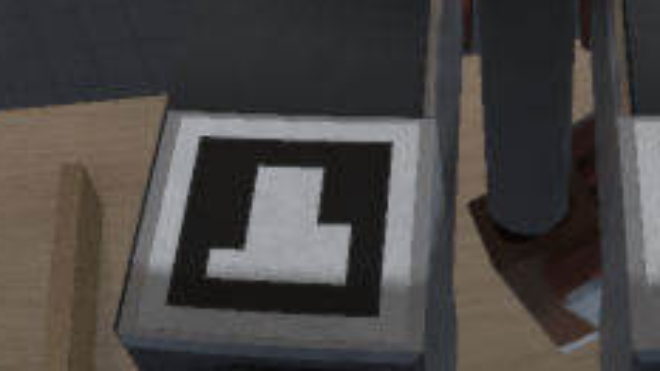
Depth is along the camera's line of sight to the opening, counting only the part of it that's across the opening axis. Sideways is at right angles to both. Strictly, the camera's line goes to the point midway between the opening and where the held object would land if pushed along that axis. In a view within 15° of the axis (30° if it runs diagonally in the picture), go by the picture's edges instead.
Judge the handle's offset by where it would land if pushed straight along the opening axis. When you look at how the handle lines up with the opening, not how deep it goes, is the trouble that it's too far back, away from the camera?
No
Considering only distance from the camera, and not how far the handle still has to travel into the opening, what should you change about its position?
Move it farther from the camera
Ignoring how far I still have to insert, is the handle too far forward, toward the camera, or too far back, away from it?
It's too far forward.
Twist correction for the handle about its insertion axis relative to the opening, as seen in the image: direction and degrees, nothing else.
counterclockwise 26°
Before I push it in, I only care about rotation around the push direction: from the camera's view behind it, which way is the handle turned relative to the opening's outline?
Clockwise
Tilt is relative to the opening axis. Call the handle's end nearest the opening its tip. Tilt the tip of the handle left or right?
Right
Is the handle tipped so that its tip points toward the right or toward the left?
Its tip points toward the left.
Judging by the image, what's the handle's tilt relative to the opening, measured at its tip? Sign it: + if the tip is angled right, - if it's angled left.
-17°
